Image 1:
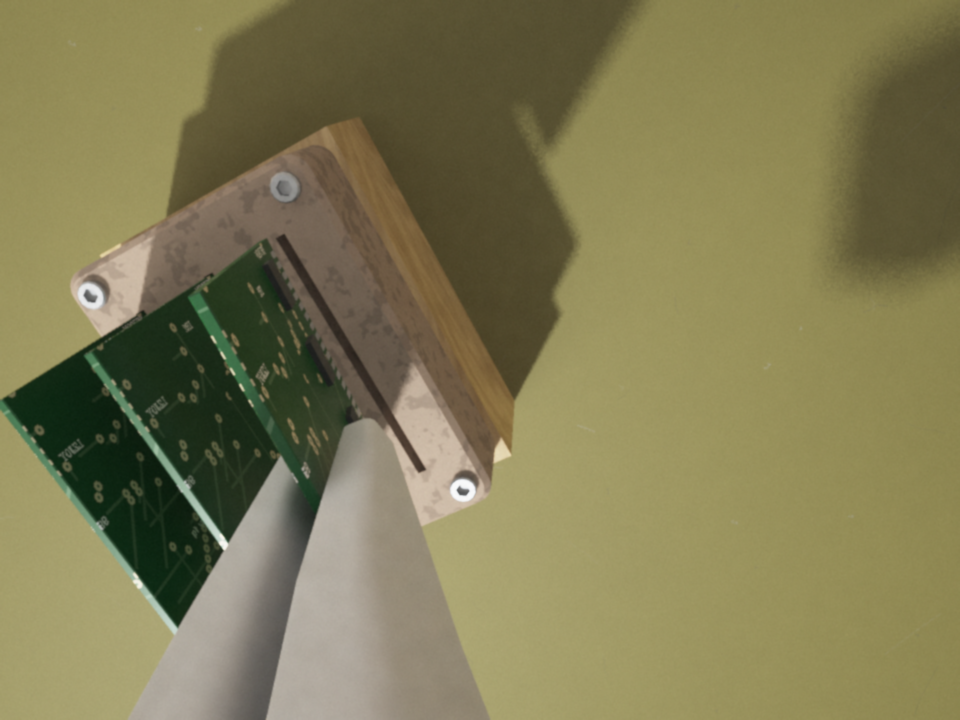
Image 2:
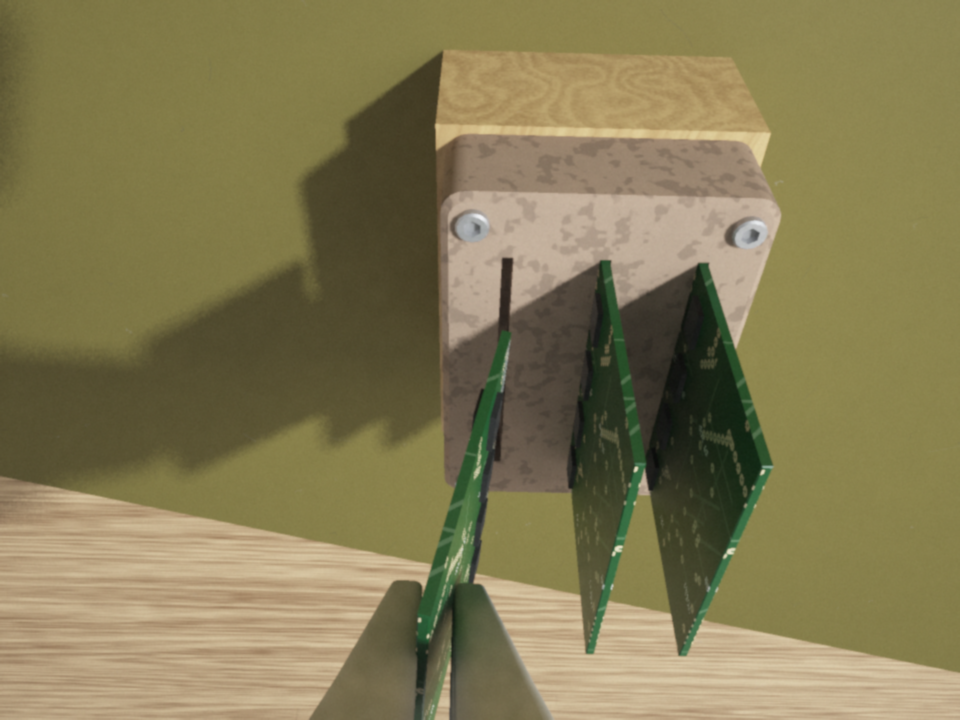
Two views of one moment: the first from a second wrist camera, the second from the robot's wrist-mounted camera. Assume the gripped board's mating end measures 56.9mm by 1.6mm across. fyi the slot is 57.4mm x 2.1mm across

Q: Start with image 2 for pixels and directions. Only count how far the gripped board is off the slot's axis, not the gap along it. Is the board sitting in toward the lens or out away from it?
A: out
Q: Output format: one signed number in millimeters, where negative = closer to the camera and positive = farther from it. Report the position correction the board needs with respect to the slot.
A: -1.5
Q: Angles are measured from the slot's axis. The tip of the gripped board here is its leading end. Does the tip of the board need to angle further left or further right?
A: Further left
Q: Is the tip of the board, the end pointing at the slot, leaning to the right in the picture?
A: Yes
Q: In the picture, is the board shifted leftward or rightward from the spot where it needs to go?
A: It's shifted leftward.
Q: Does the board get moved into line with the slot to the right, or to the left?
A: right
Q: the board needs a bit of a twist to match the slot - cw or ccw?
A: ccw
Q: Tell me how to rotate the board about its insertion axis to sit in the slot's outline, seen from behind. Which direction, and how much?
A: Counterclockwise, 3 degrees
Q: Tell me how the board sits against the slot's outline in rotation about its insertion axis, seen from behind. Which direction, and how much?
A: Clockwise, 3 degrees
